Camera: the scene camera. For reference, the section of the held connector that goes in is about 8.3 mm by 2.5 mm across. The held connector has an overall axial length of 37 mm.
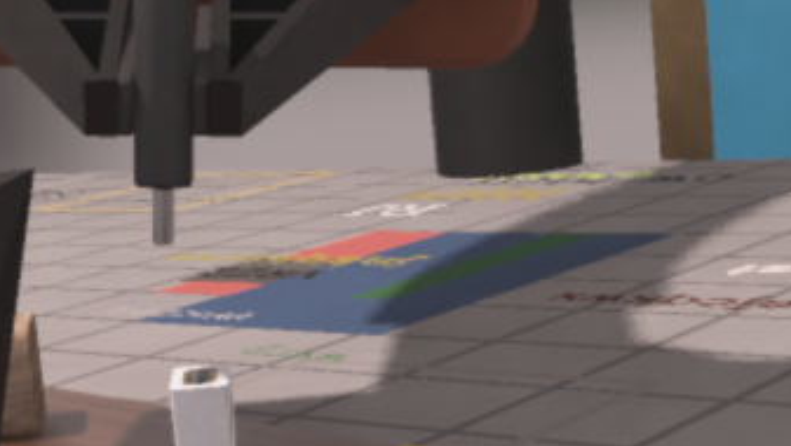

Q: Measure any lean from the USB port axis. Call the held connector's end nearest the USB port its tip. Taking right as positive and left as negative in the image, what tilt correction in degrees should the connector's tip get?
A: 6°

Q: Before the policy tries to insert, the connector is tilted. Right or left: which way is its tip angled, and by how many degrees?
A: Left, 6 degrees

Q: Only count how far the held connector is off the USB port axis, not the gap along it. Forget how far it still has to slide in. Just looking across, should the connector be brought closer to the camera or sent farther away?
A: closer

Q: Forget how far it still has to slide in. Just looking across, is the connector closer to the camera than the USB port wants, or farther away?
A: farther away

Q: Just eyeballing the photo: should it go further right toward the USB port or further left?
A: It should go further right.
